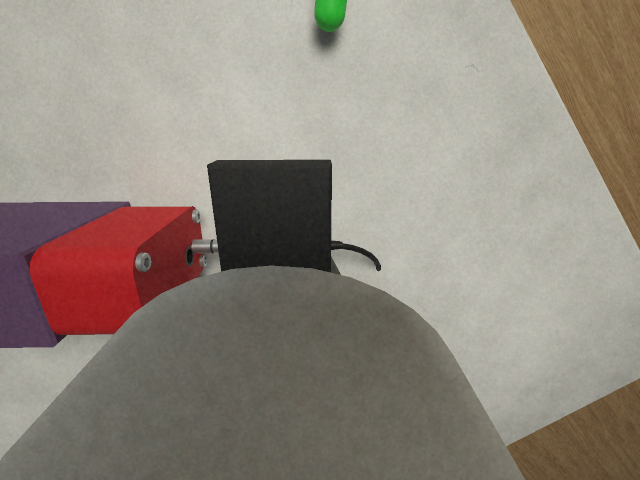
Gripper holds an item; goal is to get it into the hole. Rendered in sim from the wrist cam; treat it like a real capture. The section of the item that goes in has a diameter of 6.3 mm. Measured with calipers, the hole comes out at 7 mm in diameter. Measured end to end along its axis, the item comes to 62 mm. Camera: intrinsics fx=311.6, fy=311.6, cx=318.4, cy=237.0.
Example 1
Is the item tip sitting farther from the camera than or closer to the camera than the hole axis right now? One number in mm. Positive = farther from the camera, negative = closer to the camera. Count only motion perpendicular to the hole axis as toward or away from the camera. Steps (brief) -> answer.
Tip at [192, 246], hole at [189, 256]
Gap along the axis ≈ 2.2 mm
Pushed straight in, it lands at [187, 246]
Its miss has a component of 2.3 px closer to the camera
Scale that way ≈ 0.89 px/mm
Offset = 2.3 / 0.89 = 2.6 mm
So: -2.6
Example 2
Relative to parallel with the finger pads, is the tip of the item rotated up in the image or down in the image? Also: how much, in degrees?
0°
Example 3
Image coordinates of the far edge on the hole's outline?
[192, 256]
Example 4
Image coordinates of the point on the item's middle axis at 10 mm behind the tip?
[214, 246]
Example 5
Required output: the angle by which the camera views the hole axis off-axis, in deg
68
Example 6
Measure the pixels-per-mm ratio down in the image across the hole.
2.2
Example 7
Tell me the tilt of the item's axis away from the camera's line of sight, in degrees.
69
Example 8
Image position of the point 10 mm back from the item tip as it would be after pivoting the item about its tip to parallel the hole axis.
[214, 246]
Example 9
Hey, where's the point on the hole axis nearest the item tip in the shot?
[194, 256]
